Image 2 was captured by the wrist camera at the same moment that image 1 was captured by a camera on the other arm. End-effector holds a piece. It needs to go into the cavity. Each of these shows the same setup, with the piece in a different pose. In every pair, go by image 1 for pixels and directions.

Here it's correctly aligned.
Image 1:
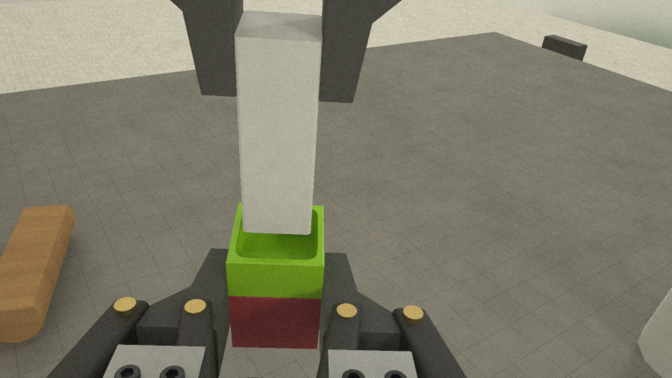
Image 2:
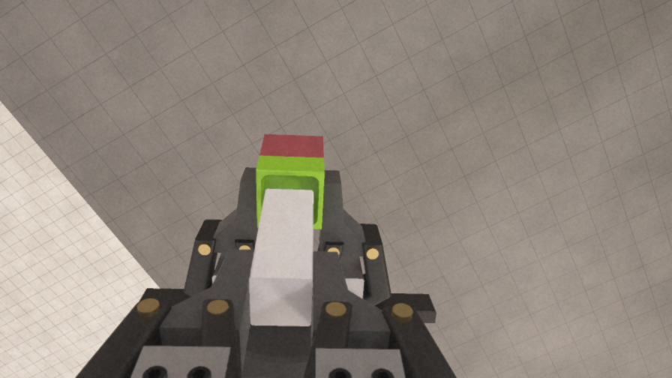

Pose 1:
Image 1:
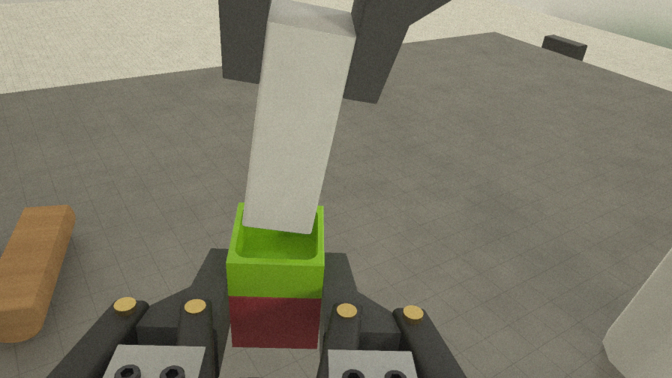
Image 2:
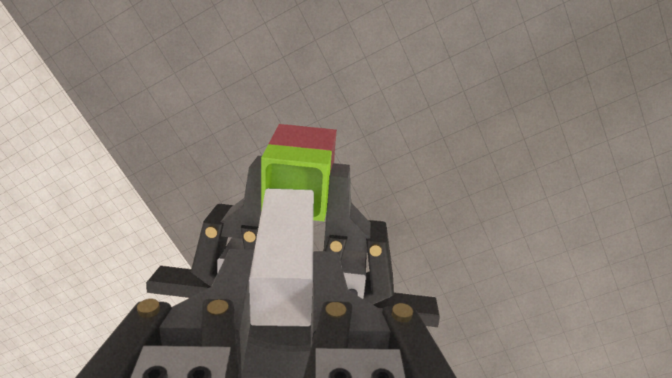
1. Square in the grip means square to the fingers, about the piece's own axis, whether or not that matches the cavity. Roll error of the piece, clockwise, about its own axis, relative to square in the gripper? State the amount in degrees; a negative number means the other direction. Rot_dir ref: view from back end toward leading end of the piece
0

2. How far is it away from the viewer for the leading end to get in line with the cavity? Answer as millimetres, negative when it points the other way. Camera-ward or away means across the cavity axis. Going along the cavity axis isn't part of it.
2

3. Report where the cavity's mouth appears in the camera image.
(278, 231)

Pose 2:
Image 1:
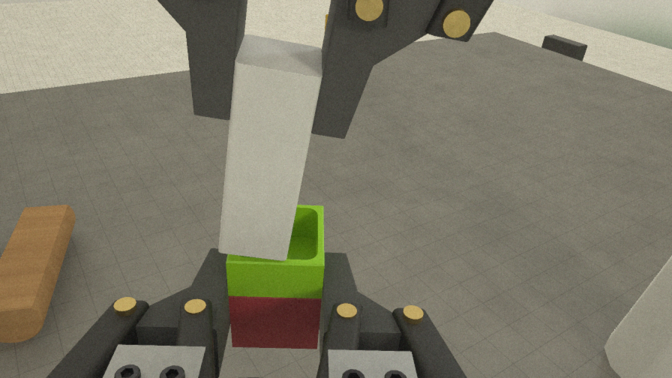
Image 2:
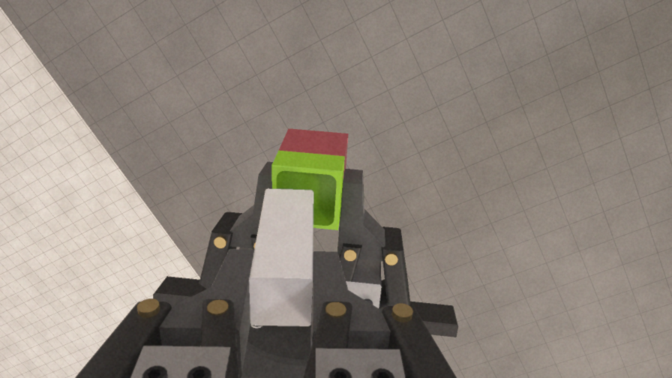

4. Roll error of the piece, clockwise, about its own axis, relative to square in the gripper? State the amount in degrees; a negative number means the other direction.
0

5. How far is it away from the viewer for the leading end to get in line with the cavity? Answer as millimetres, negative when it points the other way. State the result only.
3

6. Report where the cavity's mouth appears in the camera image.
(278, 231)

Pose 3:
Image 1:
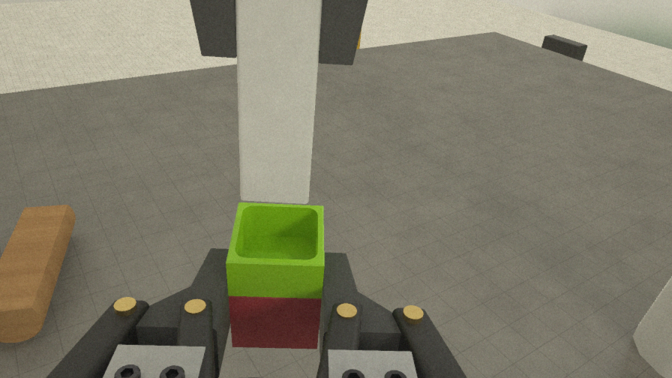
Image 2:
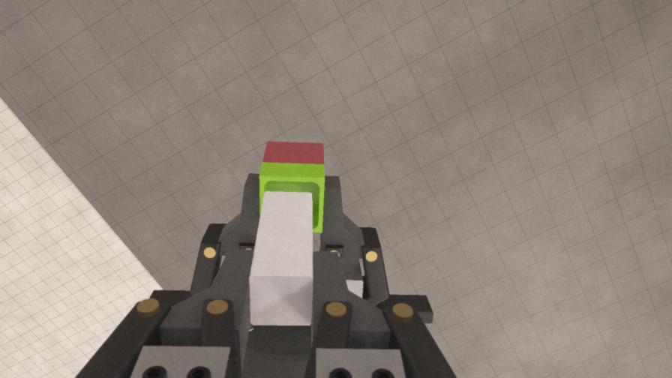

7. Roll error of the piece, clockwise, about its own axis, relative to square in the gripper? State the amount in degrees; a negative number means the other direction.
0

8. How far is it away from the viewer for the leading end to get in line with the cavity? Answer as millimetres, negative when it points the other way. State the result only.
-4

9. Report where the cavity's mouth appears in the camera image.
(278, 231)

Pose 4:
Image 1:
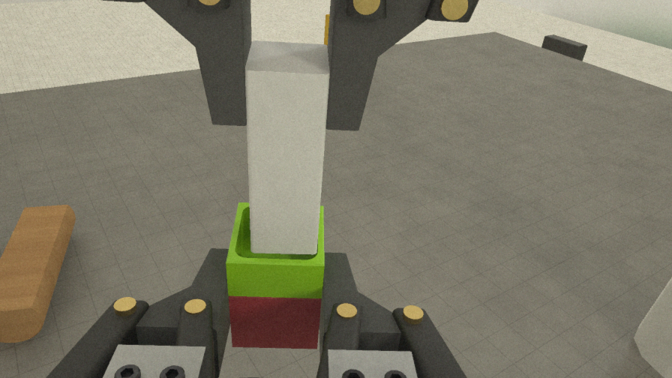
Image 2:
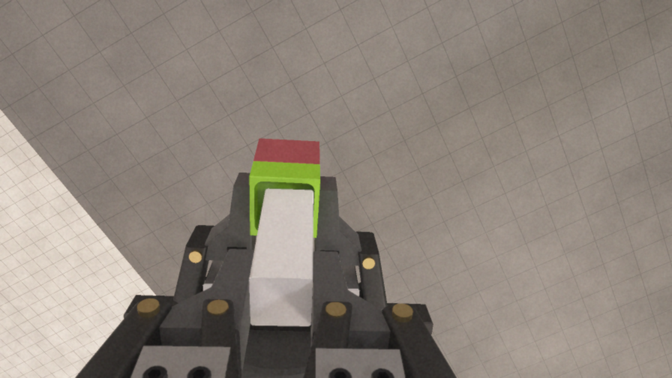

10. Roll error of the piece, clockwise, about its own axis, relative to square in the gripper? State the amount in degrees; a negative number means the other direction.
0

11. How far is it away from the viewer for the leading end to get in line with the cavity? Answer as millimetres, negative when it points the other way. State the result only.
1

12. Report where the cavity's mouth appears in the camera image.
(278, 231)

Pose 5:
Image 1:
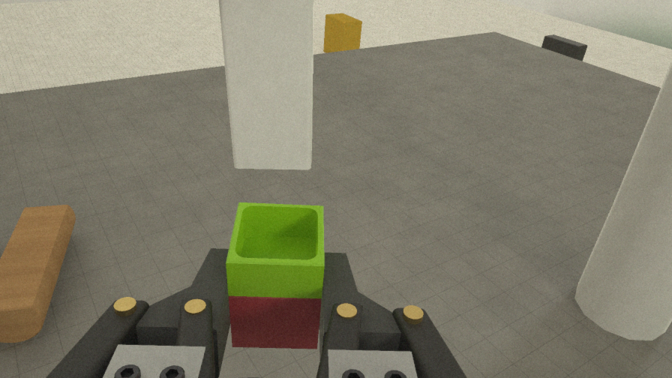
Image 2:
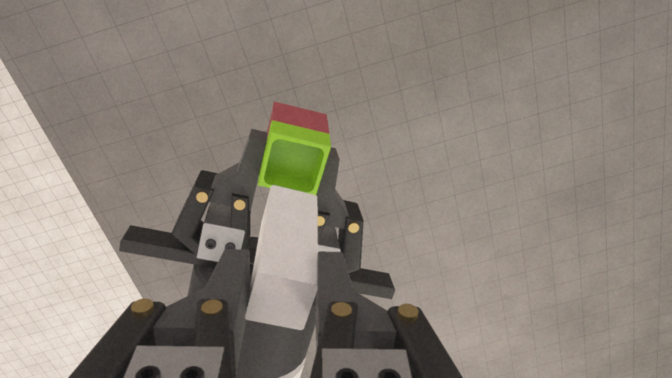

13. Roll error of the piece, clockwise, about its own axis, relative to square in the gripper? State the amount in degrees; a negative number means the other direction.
13

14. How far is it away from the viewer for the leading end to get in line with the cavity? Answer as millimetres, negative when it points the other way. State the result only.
3

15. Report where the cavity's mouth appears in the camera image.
(278, 231)
